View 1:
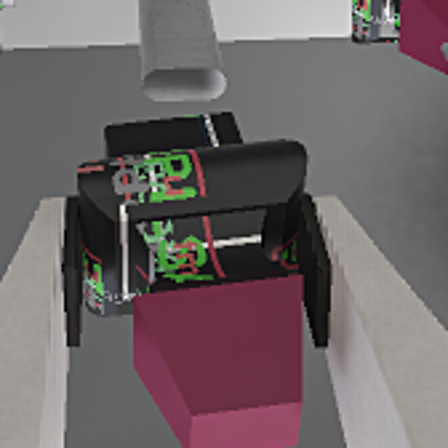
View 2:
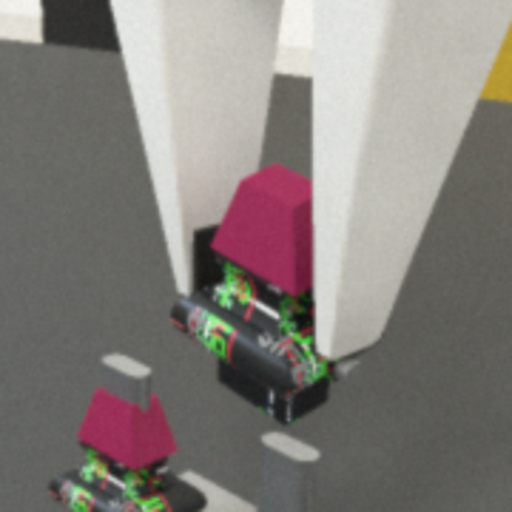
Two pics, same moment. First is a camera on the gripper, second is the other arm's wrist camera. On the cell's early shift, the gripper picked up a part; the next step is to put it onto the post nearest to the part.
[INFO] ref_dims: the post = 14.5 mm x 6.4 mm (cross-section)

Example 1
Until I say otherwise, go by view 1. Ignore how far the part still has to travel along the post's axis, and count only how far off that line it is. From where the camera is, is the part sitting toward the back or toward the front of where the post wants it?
back
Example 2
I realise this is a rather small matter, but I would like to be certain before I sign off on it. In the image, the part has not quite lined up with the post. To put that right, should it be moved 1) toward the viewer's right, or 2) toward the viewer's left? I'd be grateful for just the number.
1
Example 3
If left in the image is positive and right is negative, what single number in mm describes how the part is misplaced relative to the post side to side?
+3.7 mm
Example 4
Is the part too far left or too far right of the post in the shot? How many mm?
Left, 3.7 mm
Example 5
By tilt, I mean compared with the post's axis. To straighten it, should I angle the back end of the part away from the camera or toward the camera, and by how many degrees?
Toward the camera, 11 degrees
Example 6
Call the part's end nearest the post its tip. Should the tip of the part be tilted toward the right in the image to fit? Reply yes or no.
yes
